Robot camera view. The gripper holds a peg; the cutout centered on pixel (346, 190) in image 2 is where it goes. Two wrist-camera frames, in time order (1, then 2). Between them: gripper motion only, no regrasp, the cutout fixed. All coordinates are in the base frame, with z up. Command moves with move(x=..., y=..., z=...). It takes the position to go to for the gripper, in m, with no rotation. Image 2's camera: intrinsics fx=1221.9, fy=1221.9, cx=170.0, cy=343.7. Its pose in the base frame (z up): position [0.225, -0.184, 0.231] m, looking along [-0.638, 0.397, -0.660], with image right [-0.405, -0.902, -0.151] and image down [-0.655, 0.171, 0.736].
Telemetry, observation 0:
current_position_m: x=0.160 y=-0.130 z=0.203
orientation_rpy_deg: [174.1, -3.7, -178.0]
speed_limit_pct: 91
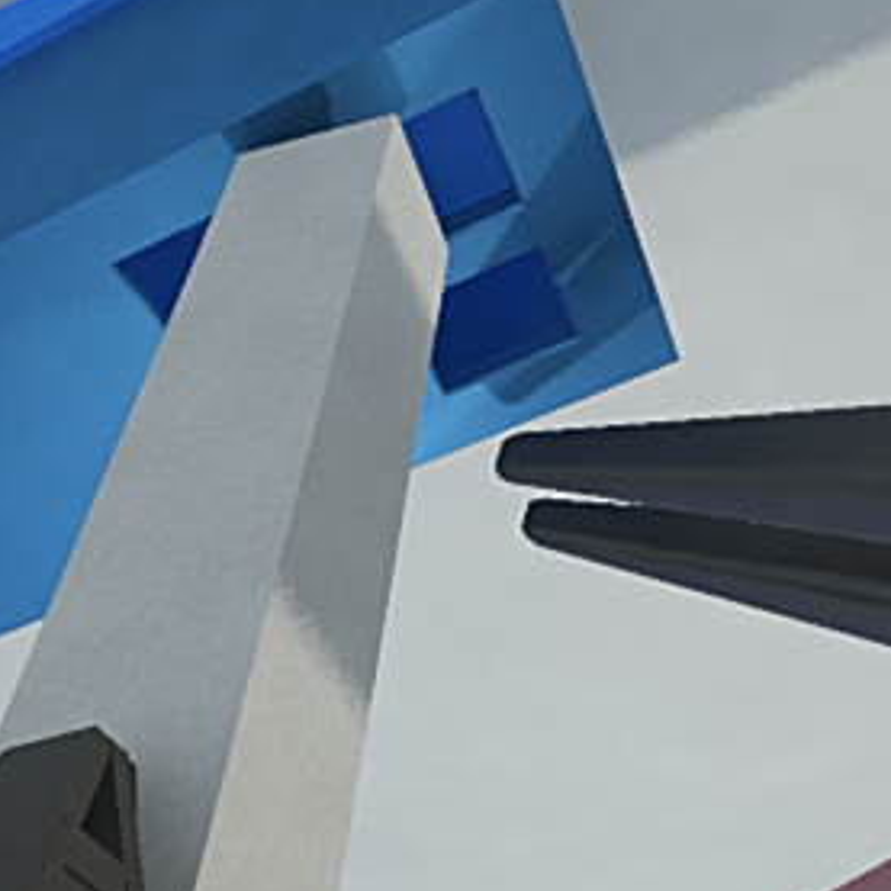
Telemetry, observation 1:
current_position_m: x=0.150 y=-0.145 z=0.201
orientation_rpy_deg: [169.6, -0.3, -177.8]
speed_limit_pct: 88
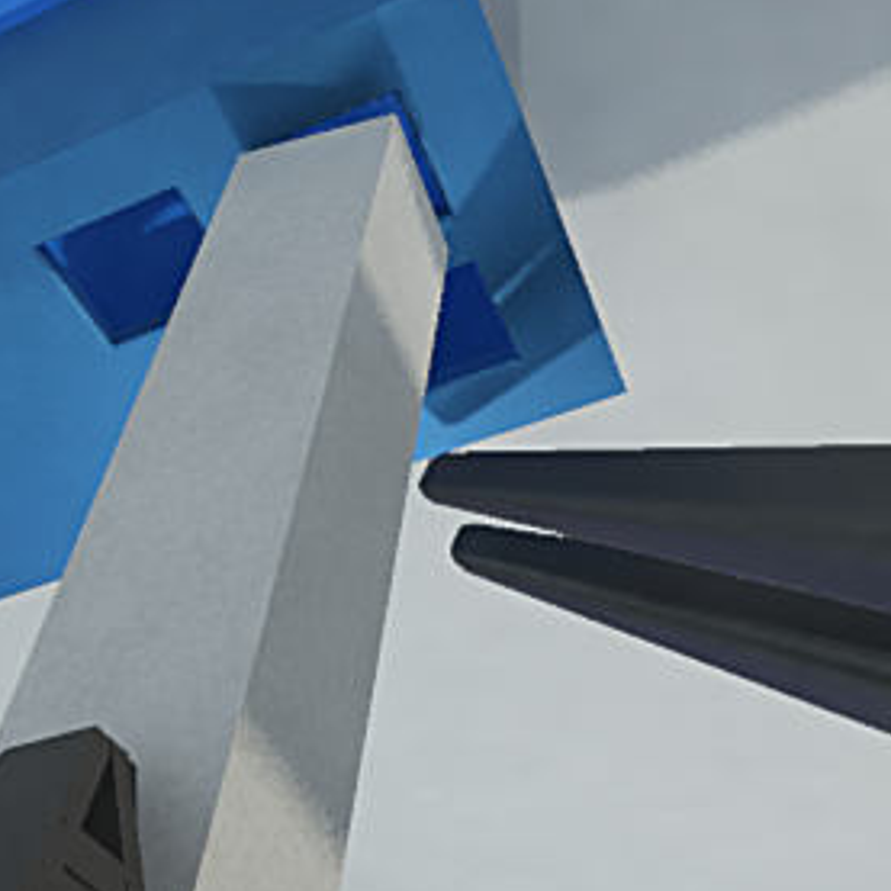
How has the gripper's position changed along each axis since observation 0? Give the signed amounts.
x=-0.010 y=-0.015 z=-0.002
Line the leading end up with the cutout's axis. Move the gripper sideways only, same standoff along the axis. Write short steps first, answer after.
Now at x=0.150 y=-0.145 z=0.201
Move by x=-0.002 y=0.000 z=0.000
x: 0.150 - 0.002 = 0.148
y: -0.145 + 0.000 = -0.145
z: 0.201 + 0.000 = 0.201
So: move(x=0.148, y=-0.145, z=0.201)
